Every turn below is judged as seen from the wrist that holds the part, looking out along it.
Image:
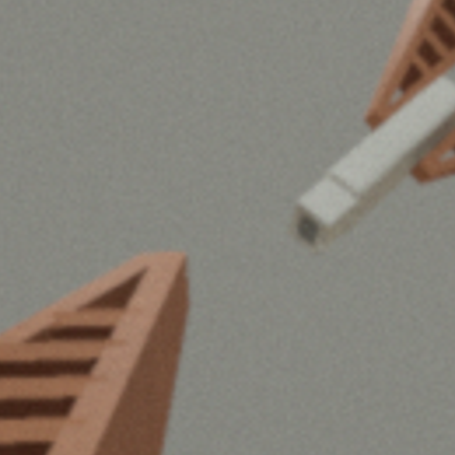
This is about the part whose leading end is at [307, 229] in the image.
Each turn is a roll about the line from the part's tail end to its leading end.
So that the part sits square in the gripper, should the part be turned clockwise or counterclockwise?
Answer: Counterclockwise
